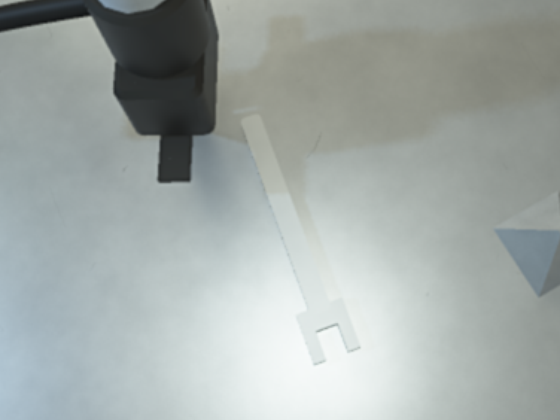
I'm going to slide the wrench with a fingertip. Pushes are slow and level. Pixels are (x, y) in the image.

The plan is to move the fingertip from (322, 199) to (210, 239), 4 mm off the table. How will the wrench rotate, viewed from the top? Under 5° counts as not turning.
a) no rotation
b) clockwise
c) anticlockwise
c
